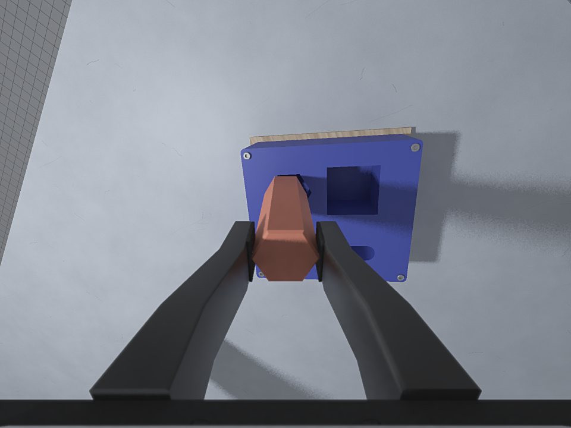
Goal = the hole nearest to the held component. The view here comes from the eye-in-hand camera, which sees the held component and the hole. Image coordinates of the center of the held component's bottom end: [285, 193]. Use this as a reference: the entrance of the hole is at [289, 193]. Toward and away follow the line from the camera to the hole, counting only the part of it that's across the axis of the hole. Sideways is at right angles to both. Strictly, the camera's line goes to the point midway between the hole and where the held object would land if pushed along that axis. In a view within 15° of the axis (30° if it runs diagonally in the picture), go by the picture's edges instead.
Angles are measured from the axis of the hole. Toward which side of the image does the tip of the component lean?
Left

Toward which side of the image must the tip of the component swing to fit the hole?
Right

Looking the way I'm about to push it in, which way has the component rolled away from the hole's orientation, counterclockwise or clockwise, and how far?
Clockwise, 4°.

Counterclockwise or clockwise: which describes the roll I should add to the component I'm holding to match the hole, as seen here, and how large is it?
Counterclockwise, 4°.

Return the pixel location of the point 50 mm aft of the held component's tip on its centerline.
[285, 218]

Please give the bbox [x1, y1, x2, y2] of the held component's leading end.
[267, 177, 303, 208]

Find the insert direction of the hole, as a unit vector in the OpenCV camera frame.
[0.14, -0.37, 0.92]

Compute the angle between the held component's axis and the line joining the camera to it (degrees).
19 degrees

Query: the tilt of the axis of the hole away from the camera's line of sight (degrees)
19 degrees

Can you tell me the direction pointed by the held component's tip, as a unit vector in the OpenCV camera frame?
[0.00, -0.40, 0.91]

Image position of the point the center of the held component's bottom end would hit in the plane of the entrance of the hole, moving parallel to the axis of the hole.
[286, 192]
